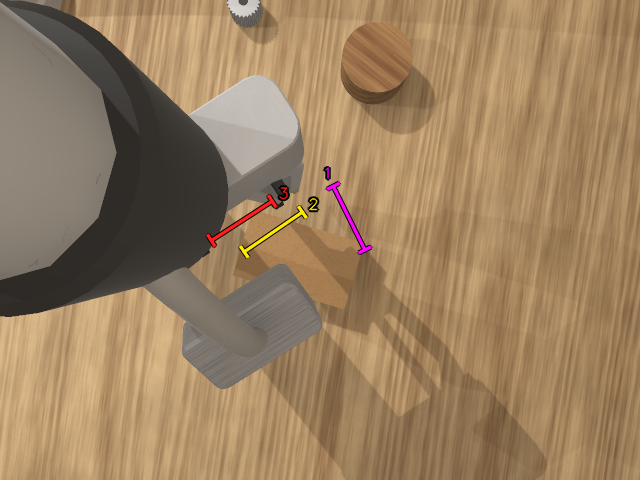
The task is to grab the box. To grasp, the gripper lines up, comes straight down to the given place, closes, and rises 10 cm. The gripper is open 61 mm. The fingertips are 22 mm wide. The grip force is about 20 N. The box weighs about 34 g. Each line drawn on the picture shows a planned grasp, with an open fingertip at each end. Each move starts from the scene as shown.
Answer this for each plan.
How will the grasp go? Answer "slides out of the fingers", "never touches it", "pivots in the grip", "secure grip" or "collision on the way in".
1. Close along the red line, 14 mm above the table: slides out of the fingers
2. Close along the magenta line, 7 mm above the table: collision on the way in
